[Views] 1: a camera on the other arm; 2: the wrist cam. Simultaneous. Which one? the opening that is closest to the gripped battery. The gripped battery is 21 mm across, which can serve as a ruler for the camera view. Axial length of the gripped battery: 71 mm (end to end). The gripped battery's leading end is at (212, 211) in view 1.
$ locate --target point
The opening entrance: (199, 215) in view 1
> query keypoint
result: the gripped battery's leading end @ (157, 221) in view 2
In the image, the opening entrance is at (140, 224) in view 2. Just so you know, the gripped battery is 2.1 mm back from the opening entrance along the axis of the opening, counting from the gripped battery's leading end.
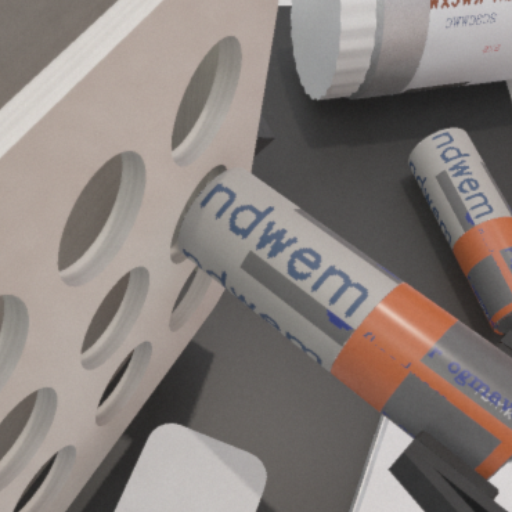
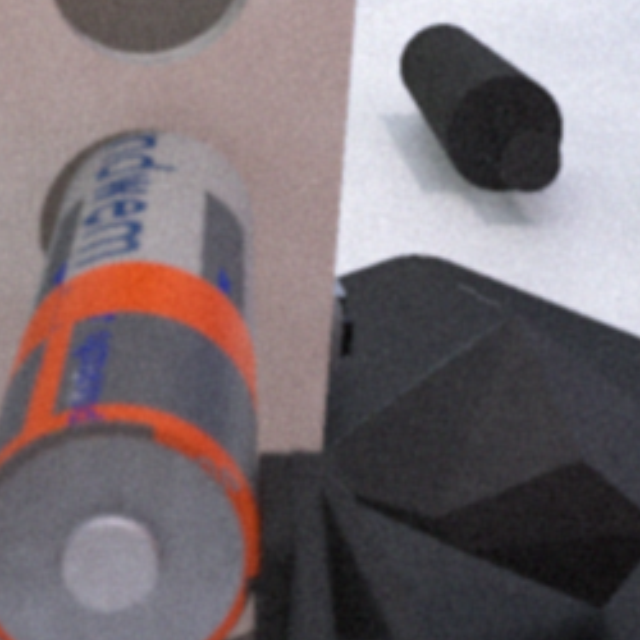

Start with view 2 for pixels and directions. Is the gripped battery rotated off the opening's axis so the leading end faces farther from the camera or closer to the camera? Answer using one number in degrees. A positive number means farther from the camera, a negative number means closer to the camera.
+6.0
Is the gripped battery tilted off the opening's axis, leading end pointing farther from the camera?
Yes
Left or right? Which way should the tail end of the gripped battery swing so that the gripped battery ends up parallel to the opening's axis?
Right
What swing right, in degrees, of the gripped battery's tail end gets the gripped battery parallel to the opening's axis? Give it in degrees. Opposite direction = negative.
+10.3
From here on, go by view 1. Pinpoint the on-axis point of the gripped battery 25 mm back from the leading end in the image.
(308, 283)
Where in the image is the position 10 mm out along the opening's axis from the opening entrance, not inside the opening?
(241, 237)
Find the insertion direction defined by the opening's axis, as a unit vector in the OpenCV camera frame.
[-0.83, -0.49, 0.26]
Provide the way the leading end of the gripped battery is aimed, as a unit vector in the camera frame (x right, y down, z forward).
[-0.70, -0.62, 0.36]
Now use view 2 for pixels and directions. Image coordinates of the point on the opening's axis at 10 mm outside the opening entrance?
(154, 259)
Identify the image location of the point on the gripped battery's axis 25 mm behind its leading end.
(145, 310)
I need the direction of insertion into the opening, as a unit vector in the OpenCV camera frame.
[-0.27, -0.26, 0.93]
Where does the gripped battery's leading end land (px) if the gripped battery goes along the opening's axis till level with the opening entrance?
(154, 215)
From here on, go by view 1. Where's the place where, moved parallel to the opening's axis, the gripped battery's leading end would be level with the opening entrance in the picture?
(203, 207)
